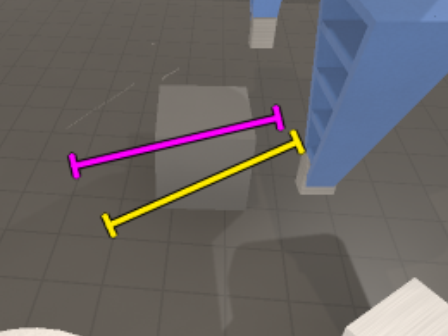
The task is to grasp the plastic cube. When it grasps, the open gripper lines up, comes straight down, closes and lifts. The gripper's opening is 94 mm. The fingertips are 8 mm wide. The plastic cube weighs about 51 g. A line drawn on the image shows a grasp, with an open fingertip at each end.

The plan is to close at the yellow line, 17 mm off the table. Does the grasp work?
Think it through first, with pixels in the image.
Open fingertips: (109, 225) and (297, 141)
Way in: clear.
The fingers overlap it by 21 mm from their tips.
They only catch its edge, so the first finger pushes it aside.
Answer: No
